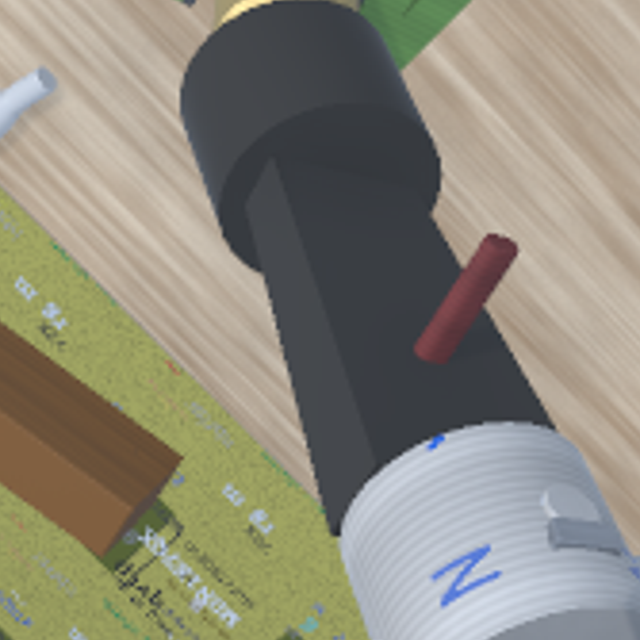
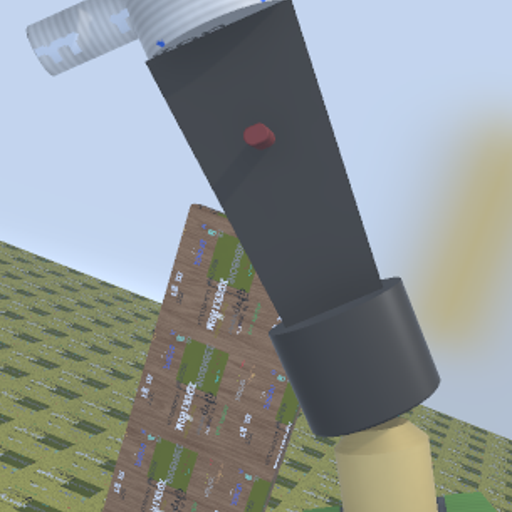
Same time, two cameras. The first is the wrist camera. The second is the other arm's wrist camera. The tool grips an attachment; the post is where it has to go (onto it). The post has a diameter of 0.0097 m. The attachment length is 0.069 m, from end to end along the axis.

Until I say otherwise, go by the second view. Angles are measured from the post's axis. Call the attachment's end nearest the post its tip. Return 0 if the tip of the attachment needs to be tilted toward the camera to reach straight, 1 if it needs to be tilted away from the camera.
0
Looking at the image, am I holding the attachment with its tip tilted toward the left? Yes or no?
No
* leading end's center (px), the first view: (286,87)
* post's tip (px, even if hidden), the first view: (286,71)
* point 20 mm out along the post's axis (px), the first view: (283,270)
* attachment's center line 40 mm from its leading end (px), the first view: (482,553)
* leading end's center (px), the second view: (376,406)
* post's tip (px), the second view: (378,424)
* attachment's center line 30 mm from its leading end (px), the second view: (254,114)
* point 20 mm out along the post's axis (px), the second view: (351,224)
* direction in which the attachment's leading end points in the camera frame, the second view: [0.38, 0.89, 0.27]
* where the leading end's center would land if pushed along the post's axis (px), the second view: (378,424)
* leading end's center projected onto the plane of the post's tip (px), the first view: (286,71)
